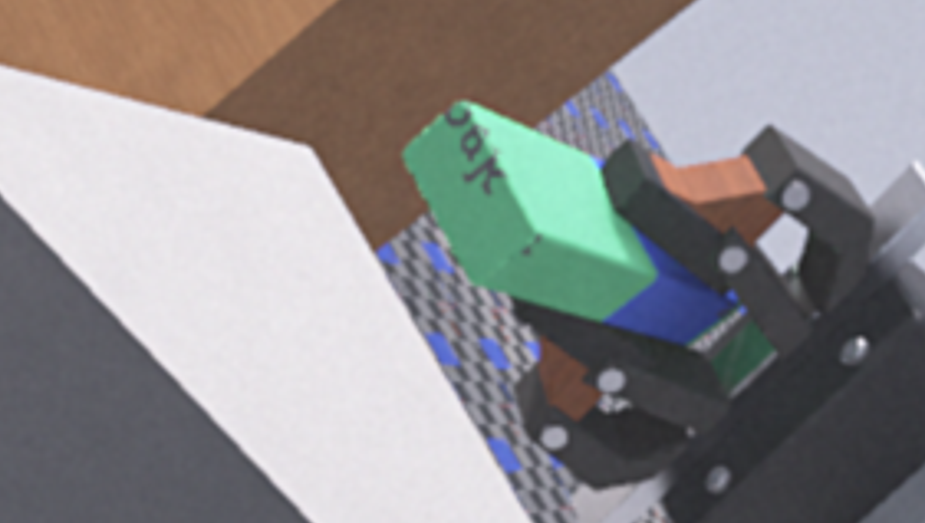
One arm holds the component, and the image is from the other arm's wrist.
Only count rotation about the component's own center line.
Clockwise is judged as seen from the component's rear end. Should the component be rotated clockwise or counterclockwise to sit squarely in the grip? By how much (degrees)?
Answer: 9 degrees clockwise
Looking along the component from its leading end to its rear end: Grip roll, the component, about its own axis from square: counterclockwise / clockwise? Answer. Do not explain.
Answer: clockwise
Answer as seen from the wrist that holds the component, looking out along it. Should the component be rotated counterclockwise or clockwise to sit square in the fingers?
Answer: clockwise
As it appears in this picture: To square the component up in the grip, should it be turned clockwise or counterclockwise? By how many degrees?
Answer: 9 degrees counterclockwise
